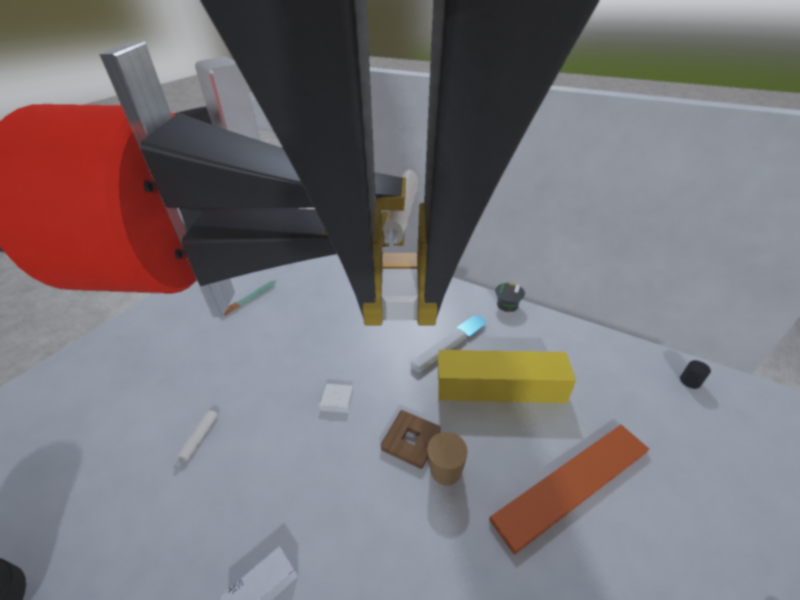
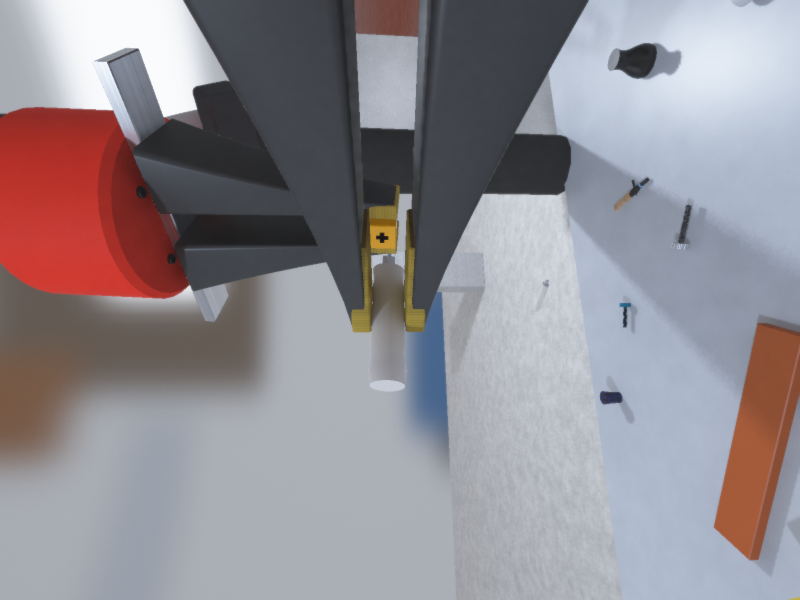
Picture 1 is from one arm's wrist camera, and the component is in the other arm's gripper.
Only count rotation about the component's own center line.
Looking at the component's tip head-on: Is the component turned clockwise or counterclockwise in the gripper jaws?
Counterclockwise
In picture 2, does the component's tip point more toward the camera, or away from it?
Away
